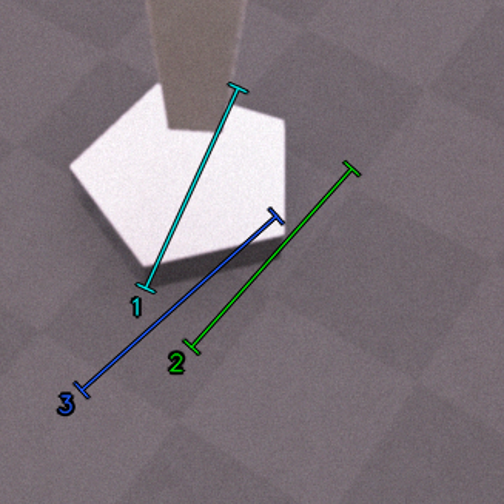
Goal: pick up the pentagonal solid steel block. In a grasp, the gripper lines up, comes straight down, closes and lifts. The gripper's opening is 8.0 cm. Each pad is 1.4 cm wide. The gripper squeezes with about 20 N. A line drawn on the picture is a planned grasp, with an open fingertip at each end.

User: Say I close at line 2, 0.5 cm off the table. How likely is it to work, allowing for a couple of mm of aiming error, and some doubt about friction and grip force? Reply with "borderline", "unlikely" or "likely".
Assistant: unlikely
